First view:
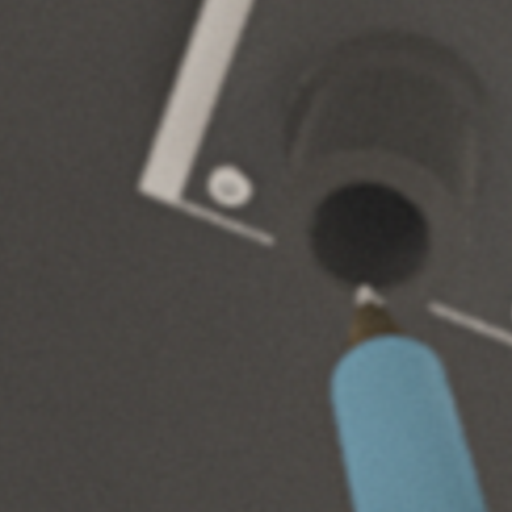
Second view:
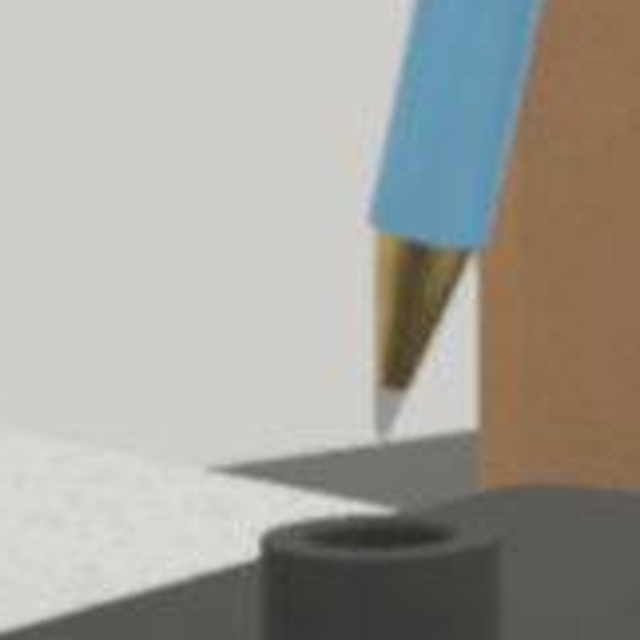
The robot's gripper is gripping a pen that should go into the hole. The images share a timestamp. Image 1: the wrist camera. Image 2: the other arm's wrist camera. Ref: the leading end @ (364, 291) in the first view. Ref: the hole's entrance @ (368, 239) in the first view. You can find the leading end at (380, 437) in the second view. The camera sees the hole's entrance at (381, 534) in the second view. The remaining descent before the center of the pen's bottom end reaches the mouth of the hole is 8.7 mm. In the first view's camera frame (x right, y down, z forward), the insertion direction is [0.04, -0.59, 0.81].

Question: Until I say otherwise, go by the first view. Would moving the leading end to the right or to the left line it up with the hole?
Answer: left
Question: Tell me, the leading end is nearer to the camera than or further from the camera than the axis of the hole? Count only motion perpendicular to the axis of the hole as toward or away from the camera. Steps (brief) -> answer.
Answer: The first view: leading end at (364, 291), hole at (368, 239)
The second view: leading end at (380, 437), hole at (381, 534)
Let g be the gap along the axis, d the offset away from the first view's camera, and s the offset to the right in the first view
s ≈ 0.8 mm
In the first view it looks 5.4 mm out along the axis: 0.48 g + 0.88 d = 5.4
In the second view it looks 8.2 mm out along the axis: 0.98 g - 0.17 d - 0.09 s = 8.2
Solving: g = 8.7 mm, d = 1.4 mm
So: further
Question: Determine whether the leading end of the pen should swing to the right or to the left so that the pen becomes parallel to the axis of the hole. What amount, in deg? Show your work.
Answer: Leading end at (364, 291)
30 mm back along its center line: (406, 457)
If it were straight, that would be at (328, 460)
The difference has a component of 75.9 px to the right
At about 11.46 px/mm, that's 75.9 / 11.46 = 6.6 mm
Its tail end leans asin(6.6 / 30) = 13° that way, so its leading end points to the left
So: right, 13°
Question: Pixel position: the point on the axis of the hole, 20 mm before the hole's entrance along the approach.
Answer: (347, 335)
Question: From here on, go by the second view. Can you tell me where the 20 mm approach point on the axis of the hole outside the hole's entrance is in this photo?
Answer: (379, 303)
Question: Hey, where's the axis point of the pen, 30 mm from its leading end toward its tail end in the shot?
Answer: (455, 97)
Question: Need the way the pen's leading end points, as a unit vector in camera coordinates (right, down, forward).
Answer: [-0.22, 0.97, 0.10]
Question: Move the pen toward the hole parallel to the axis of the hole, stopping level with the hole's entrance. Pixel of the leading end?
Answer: (381, 537)
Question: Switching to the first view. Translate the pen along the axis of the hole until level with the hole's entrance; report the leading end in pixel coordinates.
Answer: (373, 251)
